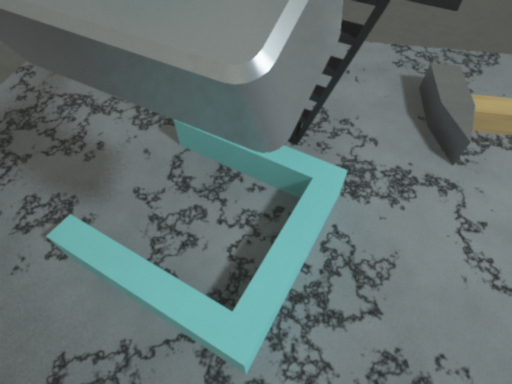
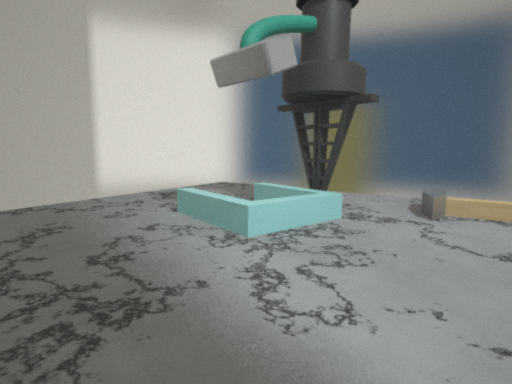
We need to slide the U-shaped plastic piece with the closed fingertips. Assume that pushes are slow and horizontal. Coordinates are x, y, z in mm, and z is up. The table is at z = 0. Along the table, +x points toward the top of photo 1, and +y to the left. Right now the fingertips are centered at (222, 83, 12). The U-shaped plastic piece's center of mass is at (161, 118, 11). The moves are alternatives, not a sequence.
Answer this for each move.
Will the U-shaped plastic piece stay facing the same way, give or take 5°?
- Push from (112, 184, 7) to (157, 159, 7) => No
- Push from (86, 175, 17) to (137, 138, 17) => Yes
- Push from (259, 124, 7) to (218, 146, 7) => No
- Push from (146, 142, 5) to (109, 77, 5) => No
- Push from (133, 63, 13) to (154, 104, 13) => Yes
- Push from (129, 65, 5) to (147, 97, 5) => Yes
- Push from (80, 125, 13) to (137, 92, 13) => No
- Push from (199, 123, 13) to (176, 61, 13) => No
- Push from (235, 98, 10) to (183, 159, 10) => No
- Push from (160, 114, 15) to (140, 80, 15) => Yes
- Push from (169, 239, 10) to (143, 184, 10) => No
